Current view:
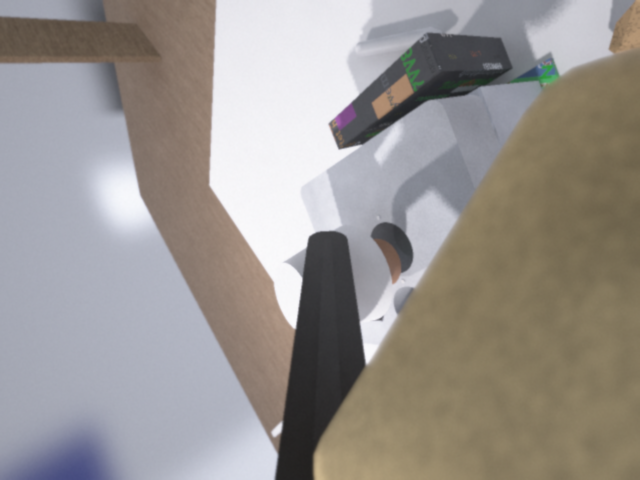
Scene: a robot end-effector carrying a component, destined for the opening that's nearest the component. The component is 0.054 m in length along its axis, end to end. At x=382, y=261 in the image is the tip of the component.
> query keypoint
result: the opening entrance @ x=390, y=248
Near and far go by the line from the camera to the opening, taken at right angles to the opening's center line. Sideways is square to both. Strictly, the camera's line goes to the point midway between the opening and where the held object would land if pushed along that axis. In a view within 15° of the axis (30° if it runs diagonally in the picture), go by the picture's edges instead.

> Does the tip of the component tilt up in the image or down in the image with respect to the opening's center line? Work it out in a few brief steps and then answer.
Tip at x=382, y=261
50 mm back along its center line: x=300, y=294
If it were straight, that would be at x=304, y=304
The difference has a component of 10.0 px up in the image
At about 2.39 px/mm, that's 10.0 / 2.39 = 4.2 mm
Its tail end leans asin(4.2 / 50) = 5° that way, so its tip points down in the image
Final answer: Down

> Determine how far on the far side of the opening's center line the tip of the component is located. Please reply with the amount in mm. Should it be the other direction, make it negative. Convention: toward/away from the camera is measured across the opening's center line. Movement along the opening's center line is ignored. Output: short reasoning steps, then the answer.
Tip at x=382, y=261, opening at x=390, y=248
Gap along the axis ≈ 3.6 mm
Pushed straight in, it lands at x=387, y=259
Its miss has a component of 8.2 px away from the camera
Scale that way ≈ 1.38 px/mm
Offset = 8.2 / 1.38 = 5.9 mm
Final answer: 5.9

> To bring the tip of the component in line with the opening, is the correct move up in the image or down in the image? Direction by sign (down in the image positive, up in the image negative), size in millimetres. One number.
-4.3
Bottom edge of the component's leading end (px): x=392, y=283
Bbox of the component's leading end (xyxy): [366, 239, 401, 284]
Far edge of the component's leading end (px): x=369, y=268
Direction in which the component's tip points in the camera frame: [0.80, -0.24, 0.55]
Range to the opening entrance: 16.4 cm
